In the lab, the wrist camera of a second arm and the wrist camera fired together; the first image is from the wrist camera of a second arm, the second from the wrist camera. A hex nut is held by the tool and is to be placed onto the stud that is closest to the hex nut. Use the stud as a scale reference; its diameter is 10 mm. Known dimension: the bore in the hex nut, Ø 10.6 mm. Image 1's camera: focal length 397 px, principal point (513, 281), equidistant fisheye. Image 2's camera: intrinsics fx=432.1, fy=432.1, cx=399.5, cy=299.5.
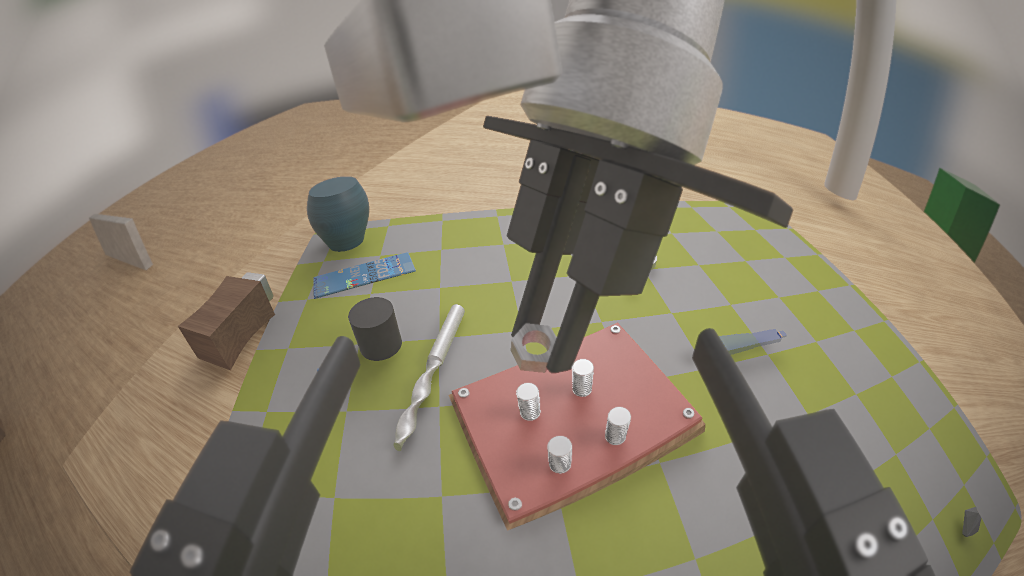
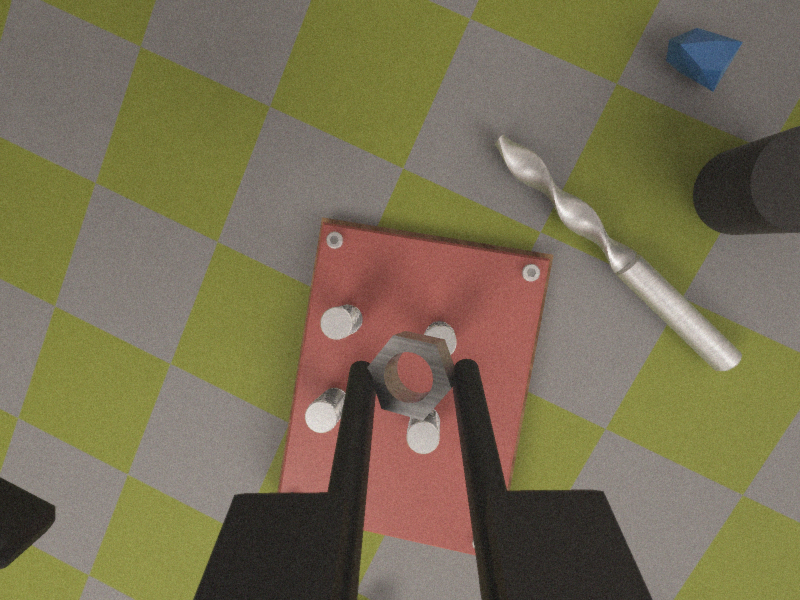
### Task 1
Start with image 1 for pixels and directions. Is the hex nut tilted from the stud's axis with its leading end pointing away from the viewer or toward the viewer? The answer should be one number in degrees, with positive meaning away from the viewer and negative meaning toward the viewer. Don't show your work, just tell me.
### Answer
+11
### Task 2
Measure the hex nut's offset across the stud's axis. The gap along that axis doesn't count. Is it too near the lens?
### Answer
Yes
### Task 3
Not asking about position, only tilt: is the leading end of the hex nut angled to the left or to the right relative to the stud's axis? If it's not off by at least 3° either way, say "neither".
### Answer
left
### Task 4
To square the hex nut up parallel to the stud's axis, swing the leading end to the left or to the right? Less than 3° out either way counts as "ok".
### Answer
right
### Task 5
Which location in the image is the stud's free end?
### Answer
(527, 391)
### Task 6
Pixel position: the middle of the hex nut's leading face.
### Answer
(534, 353)
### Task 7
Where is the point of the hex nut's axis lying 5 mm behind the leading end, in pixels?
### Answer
(535, 347)
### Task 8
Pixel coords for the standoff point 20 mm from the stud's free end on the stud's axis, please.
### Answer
(523, 363)
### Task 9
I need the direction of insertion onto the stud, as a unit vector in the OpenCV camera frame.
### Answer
[0.10, 0.77, 0.63]
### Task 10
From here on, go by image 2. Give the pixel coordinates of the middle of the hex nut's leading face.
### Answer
(419, 369)
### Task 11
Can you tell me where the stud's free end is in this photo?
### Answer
(439, 342)
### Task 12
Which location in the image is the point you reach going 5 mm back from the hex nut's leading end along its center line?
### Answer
(412, 374)
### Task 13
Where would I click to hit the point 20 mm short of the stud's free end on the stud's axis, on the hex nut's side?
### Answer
(439, 352)
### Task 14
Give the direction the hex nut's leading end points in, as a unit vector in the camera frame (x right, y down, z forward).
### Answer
[0.32, -0.04, 0.95]
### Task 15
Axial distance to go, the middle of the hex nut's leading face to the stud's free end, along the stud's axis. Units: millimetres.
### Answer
28.1 mm
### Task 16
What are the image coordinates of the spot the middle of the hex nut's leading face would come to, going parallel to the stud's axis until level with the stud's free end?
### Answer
(423, 351)
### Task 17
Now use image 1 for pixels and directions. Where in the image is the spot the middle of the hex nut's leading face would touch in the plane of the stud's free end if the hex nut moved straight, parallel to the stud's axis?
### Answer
(538, 394)
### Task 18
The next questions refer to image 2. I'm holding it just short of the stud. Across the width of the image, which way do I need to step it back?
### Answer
To the right.
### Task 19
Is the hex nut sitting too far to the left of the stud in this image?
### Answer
Yes
